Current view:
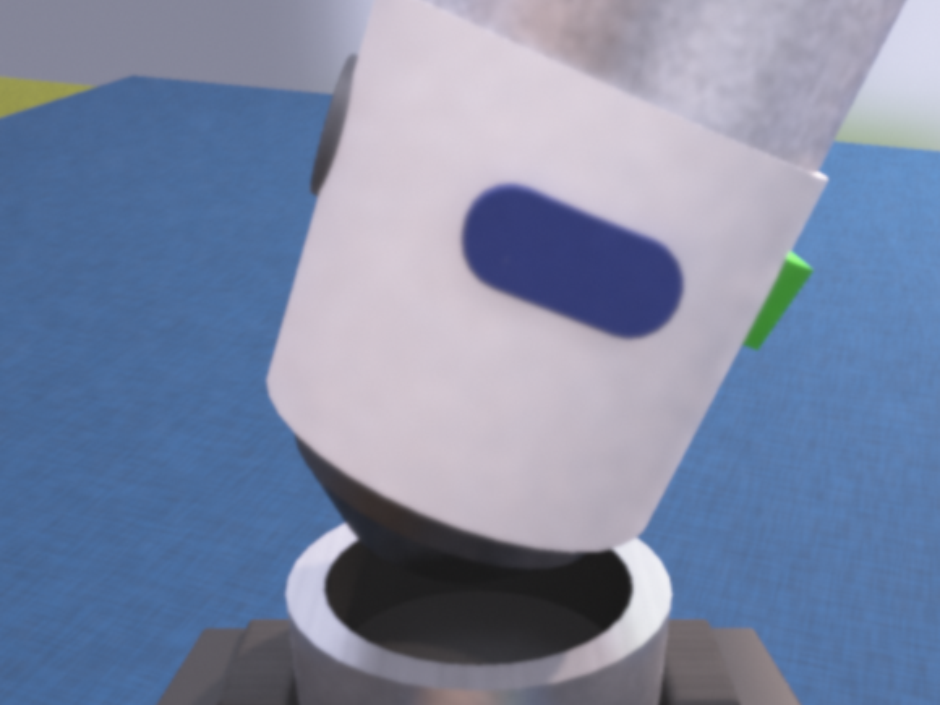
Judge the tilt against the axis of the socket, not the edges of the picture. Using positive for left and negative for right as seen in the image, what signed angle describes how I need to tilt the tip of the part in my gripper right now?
-21.0°

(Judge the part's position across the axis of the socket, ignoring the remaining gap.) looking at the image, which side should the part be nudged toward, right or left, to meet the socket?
right
